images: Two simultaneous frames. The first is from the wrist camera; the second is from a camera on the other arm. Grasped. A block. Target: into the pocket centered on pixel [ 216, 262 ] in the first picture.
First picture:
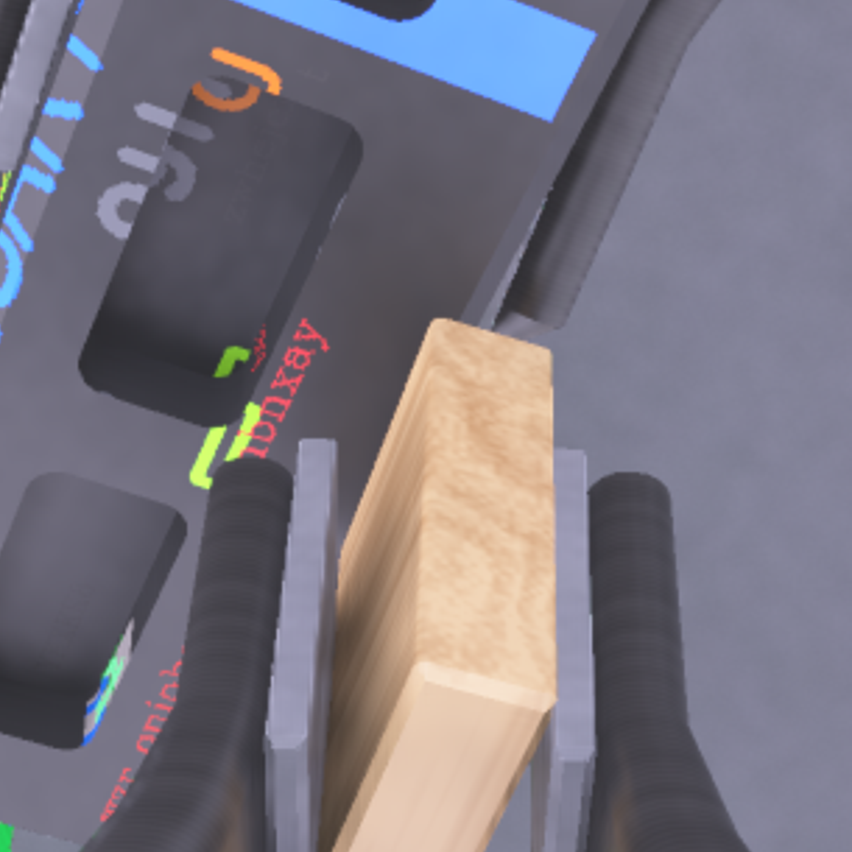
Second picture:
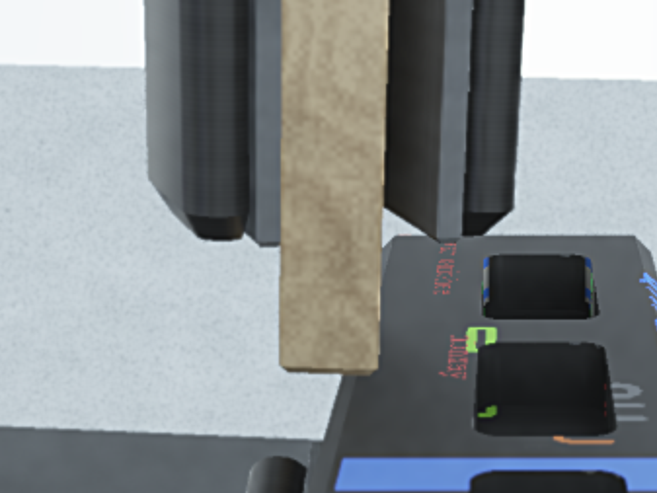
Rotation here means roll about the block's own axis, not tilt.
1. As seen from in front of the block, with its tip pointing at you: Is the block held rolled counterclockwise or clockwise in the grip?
counterclockwise
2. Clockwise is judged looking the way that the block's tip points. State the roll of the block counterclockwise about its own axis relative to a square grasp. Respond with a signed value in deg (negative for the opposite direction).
-16.5
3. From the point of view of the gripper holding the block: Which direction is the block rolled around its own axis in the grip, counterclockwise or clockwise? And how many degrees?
clockwise, 16.5 degrees
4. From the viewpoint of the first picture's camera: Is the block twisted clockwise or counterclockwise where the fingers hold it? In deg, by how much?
clockwise, 16.5 degrees
